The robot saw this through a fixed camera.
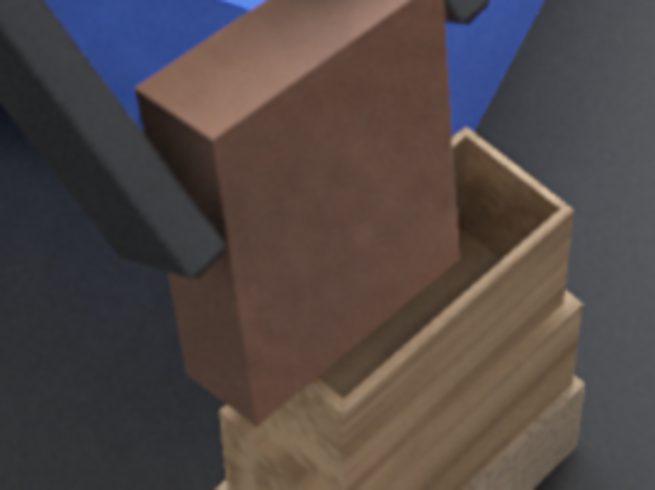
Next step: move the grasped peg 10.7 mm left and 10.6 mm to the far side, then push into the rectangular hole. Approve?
Not yet. That move goes the wrong way. Tilt the grasped peg's top 4 degrees right and 9 degrees to the near side, pivoting on its leading end. Shift the grasped peg 10.7 mm right and 10.6 mm to the far side. Then guide it straight in.
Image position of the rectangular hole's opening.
(407, 260)
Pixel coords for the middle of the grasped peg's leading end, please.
(326, 314)
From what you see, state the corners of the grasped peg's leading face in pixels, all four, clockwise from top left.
(186, 374), (389, 213), (459, 258), (256, 427)
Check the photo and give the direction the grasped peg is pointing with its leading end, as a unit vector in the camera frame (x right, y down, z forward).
[0.00, 0.79, 0.62]
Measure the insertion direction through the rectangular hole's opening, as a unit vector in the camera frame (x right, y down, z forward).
[-0.08, 0.69, 0.72]
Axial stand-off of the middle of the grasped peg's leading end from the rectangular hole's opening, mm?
3.5 mm
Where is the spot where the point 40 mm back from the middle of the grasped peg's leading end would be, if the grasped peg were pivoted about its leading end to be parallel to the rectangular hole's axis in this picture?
(321, 125)
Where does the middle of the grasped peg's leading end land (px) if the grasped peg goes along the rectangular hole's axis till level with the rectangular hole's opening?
(327, 329)
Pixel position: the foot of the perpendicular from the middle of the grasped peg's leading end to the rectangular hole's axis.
(408, 245)
